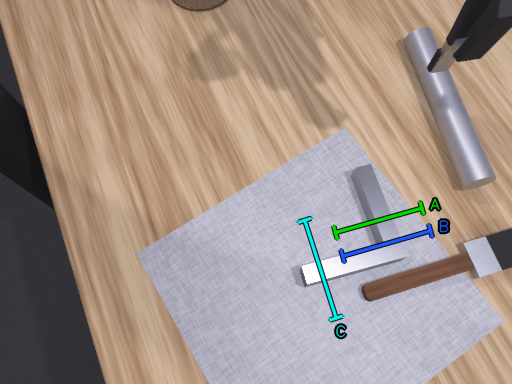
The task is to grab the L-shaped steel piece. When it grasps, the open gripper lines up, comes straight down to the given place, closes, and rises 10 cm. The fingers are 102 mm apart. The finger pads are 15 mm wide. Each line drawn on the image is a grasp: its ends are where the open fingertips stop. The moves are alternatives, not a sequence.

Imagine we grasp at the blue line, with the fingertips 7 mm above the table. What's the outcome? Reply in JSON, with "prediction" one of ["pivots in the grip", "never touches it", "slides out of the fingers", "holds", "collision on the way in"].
{"prediction": "collision on the way in"}

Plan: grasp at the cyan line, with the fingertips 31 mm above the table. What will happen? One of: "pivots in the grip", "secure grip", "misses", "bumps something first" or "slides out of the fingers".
misses
